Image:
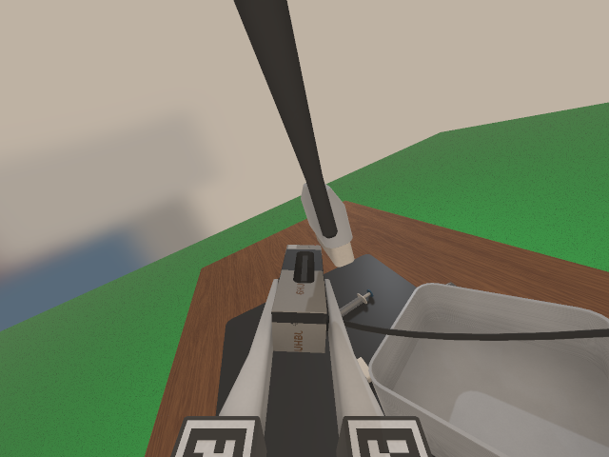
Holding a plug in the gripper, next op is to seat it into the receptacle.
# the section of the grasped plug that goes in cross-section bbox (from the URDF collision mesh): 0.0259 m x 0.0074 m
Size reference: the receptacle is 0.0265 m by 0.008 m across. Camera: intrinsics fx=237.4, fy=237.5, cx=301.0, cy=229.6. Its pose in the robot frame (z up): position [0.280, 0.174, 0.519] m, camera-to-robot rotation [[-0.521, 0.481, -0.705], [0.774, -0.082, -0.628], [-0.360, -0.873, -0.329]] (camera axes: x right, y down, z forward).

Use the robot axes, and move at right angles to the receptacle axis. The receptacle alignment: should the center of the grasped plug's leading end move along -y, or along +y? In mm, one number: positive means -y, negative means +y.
9.5

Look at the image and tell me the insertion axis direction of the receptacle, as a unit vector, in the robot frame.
[0.21, -0.30, -0.93]

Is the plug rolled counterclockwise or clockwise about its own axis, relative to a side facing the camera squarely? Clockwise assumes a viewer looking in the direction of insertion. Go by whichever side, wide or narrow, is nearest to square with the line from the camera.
counterclockwise

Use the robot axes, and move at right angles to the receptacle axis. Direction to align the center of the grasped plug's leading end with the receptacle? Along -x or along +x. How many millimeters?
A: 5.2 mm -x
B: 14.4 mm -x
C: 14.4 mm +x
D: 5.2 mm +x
D

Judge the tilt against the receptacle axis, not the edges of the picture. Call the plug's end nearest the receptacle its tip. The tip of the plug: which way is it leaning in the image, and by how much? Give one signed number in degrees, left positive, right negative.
-17°

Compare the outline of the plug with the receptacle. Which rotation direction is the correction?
Clockwise

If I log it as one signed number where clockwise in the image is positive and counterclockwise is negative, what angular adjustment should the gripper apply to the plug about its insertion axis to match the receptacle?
15°

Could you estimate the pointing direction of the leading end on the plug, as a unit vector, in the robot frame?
[-0.05, -0.11, -0.99]

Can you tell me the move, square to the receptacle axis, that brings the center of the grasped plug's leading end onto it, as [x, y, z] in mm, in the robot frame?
[5.2, -9.5, 4.3]

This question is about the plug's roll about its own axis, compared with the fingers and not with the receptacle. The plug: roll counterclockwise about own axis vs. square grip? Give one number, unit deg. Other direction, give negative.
14

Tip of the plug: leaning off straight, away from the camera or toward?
Away

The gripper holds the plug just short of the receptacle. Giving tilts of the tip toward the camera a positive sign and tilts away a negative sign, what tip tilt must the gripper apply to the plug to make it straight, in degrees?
+8°

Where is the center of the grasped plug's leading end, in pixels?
(334, 248)

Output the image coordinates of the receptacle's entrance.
(304, 265)

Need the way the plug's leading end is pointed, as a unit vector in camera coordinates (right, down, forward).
[0.30, 0.85, 0.43]

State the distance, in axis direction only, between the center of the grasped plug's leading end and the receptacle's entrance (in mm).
8.2 mm

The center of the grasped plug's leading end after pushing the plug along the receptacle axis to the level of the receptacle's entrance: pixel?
(332, 266)
